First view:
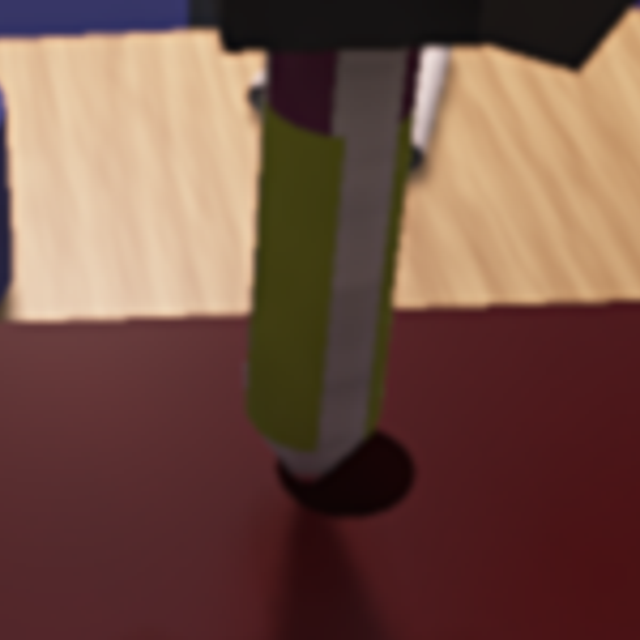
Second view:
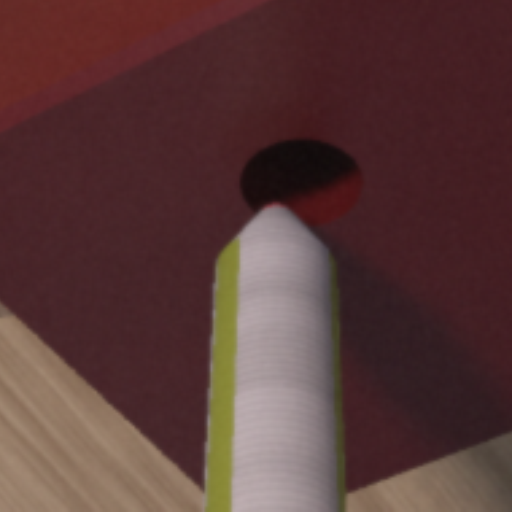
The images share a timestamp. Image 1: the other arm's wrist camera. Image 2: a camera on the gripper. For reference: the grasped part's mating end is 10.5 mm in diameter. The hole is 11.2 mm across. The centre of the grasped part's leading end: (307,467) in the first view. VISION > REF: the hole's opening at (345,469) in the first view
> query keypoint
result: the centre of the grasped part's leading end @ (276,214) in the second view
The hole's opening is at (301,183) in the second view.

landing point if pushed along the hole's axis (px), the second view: (276,203)
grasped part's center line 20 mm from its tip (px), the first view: (325,253)
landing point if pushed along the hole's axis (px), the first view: (306,479)
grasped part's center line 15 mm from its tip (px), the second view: (275,361)
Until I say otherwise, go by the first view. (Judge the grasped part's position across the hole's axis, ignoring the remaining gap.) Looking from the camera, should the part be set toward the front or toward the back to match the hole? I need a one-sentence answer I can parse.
It should be set toward the back.
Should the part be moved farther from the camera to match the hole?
Yes
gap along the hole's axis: 0.12 cm
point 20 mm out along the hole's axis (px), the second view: (304,383)
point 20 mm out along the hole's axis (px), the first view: (367,258)
